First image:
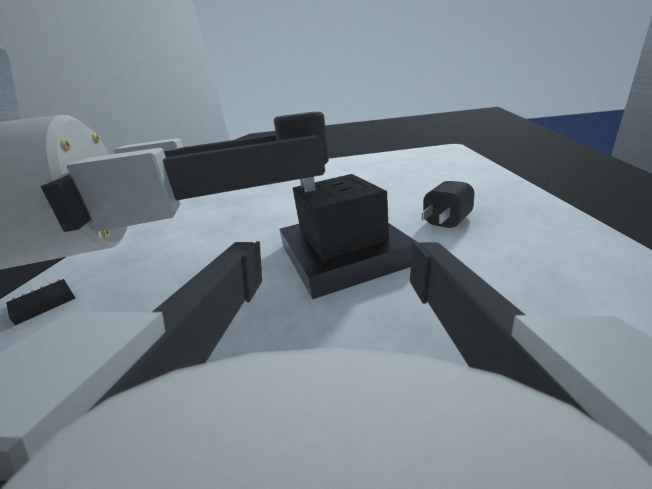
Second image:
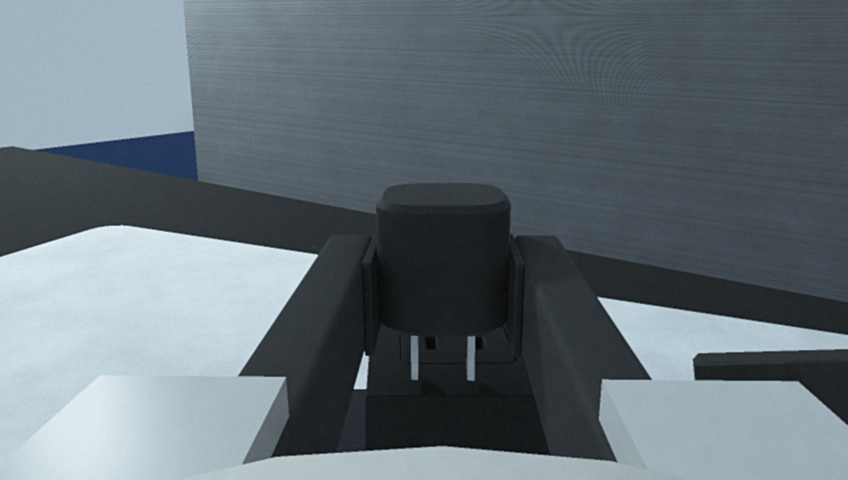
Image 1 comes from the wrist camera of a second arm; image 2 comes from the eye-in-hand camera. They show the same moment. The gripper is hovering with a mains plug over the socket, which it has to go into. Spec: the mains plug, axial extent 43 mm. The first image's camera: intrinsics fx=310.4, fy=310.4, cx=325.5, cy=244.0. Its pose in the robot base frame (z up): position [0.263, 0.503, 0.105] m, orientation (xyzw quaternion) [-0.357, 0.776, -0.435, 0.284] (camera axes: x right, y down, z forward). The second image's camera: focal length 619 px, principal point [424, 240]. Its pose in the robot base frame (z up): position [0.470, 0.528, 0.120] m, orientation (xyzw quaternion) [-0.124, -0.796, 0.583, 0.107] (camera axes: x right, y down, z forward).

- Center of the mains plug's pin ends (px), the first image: [308, 189]
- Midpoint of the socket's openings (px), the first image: [341, 186]
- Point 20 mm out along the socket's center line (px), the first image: [337, 153]
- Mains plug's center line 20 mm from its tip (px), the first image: [303, 156]
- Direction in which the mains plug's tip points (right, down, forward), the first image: [0.11, 0.90, 0.43]
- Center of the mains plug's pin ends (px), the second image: [442, 374]
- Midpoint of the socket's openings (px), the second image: [455, 342]
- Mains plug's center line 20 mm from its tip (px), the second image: [442, 293]
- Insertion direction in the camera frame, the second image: [-0.03, 0.95, 0.30]
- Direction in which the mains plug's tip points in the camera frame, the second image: [0.01, 0.96, 0.27]
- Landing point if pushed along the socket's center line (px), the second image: [442, 381]
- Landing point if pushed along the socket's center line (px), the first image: [308, 191]
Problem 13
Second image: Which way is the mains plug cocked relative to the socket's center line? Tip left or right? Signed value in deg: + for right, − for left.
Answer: 2
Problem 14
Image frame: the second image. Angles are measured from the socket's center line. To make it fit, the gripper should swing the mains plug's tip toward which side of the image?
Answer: Left
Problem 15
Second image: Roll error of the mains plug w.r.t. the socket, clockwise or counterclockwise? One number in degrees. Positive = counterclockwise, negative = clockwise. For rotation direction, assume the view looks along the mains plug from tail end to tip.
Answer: -5
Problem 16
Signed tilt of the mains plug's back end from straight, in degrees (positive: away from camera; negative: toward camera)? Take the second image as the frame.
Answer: +2°
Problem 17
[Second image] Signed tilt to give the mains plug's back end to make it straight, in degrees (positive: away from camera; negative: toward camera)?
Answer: -2°
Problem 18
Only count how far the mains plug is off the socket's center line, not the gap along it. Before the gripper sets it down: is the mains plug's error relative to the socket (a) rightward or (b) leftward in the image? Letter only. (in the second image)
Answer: b
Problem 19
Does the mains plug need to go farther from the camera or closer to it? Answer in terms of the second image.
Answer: Farther from the camera, by 20.4 mm.
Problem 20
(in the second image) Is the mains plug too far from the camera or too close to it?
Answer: Too close to the camera, by 20.4 mm.
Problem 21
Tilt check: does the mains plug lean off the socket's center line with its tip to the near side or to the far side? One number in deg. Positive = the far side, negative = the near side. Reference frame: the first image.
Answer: -2
